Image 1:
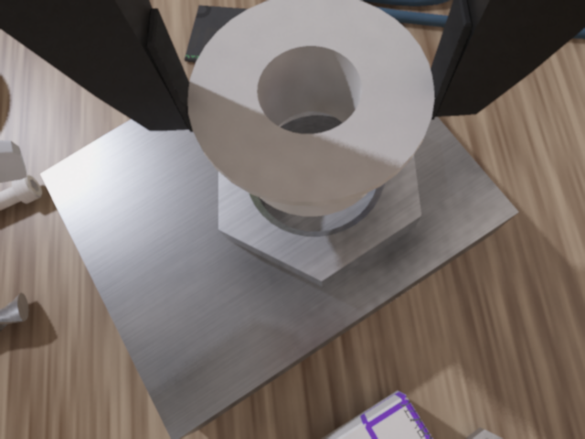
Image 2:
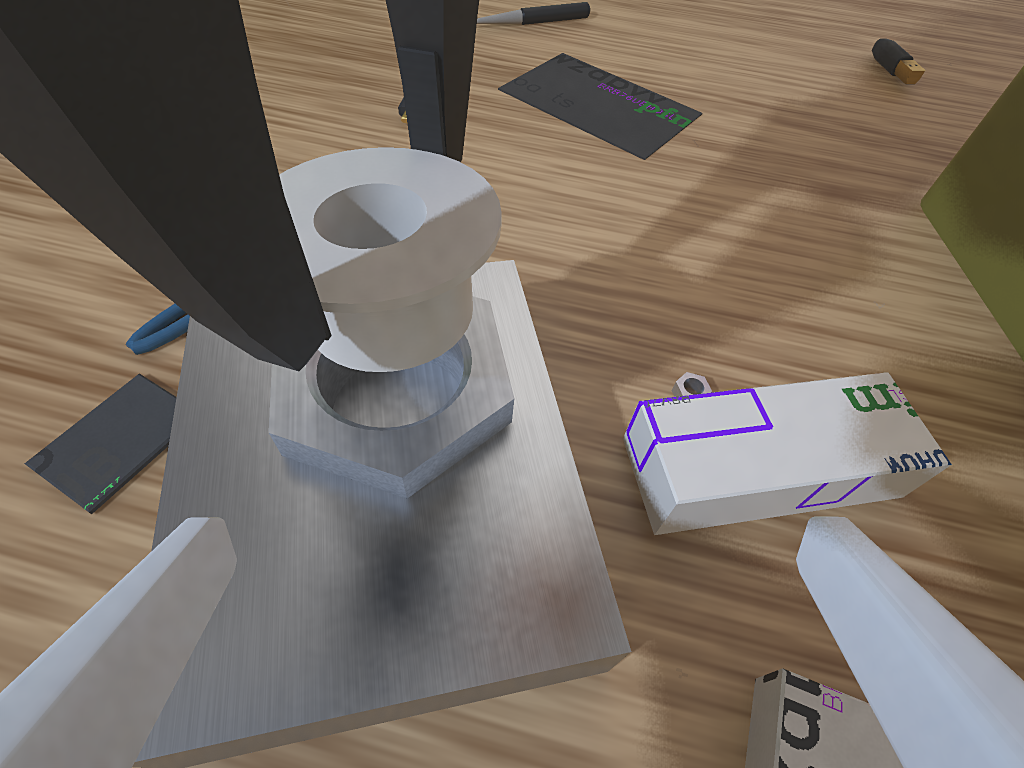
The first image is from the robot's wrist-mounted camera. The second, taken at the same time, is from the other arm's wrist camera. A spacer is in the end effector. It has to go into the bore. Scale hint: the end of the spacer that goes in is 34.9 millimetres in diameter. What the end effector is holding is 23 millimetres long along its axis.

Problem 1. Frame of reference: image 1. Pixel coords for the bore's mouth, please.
[314, 168]
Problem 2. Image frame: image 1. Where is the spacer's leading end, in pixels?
[311, 147]
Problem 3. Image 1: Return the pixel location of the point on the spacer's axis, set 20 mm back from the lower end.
[309, 98]
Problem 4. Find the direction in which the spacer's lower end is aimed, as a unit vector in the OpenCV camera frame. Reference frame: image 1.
[0.06, 0.35, 0.94]
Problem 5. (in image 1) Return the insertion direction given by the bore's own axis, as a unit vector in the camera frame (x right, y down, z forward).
[0.10, 0.29, 0.95]
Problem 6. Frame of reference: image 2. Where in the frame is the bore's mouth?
[390, 360]
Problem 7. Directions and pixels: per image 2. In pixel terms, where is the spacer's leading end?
[390, 309]
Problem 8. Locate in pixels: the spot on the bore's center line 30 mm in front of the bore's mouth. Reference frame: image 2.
[371, 266]
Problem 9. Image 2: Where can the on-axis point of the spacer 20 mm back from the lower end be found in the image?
[374, 229]
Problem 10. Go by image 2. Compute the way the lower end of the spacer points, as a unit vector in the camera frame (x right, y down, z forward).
[-0.01, 0.63, 0.78]
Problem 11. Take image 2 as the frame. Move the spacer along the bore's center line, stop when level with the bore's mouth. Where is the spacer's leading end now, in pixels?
[400, 363]
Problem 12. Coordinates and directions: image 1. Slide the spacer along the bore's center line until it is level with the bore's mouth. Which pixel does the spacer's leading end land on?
[315, 176]
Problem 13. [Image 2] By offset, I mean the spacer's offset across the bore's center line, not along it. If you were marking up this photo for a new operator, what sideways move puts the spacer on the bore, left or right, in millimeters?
Left, 2.2 mm
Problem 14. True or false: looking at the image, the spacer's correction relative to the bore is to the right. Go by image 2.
False
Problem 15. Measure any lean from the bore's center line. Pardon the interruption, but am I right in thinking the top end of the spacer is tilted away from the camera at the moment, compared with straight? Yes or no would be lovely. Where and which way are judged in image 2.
Yes
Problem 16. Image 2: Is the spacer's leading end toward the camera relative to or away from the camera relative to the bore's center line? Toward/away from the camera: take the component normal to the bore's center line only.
toward
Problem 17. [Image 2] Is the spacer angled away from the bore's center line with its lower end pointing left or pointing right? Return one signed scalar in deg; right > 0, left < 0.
2
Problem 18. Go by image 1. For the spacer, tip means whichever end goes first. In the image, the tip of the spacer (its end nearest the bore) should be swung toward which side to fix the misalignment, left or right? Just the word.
right
